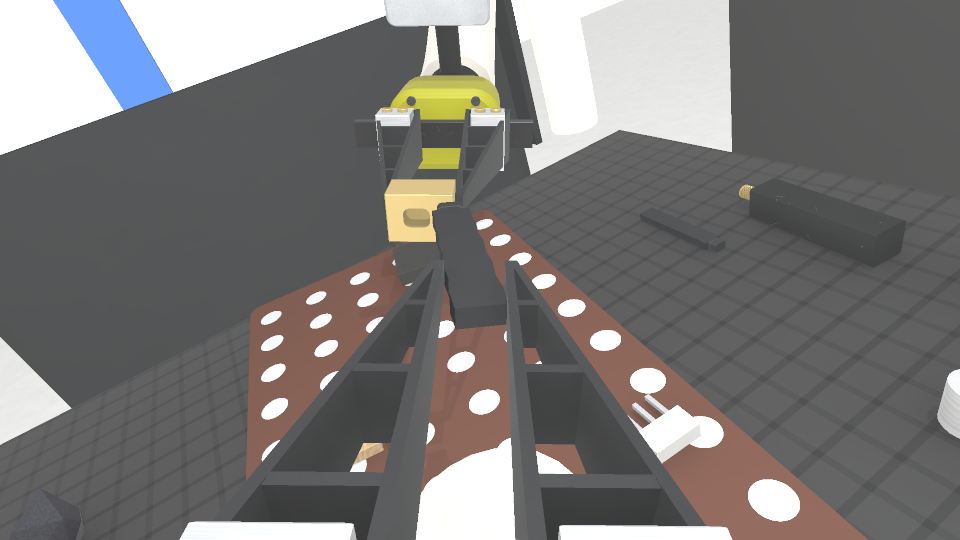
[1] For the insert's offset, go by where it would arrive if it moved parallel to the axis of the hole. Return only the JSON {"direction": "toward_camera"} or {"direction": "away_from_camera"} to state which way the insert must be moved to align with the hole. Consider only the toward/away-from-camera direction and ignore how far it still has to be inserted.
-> {"direction": "away_from_camera"}
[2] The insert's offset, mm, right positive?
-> 10 mm
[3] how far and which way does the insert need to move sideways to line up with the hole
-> 10 mm left
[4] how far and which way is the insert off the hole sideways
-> 10 mm right
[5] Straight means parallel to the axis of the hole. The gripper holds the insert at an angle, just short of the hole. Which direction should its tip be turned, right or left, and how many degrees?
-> Right, 8 degrees
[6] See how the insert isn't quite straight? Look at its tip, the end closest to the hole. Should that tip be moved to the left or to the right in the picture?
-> Right
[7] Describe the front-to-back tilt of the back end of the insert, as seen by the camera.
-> Leaning toward the camera
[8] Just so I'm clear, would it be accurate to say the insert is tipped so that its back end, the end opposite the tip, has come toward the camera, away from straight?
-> Yes
